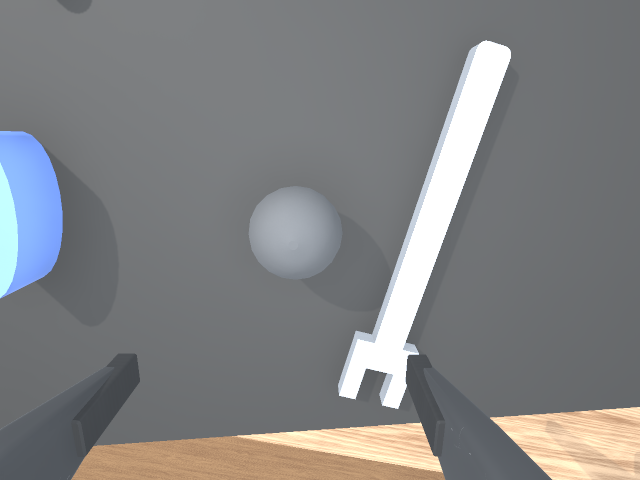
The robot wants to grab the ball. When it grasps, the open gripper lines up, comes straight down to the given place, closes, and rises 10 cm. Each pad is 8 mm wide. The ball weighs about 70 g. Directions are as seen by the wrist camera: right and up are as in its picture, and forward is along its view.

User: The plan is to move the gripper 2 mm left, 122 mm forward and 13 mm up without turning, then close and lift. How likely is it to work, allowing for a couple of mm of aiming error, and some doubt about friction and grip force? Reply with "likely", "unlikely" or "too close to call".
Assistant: unlikely

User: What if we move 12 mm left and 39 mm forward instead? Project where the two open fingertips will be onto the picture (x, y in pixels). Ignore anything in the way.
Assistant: (155, 336) and (358, 337)

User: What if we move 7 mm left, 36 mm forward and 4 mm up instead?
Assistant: (164, 328) and (370, 329)
